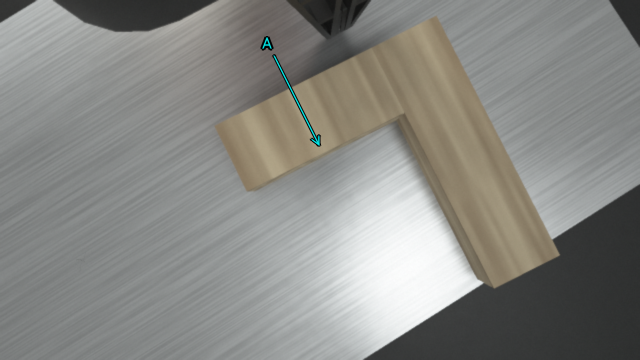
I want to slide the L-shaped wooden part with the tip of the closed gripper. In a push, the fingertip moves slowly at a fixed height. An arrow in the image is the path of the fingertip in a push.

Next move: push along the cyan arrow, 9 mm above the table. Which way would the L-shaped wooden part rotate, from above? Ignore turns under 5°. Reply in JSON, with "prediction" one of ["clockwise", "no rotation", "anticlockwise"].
{"prediction": "anticlockwise"}
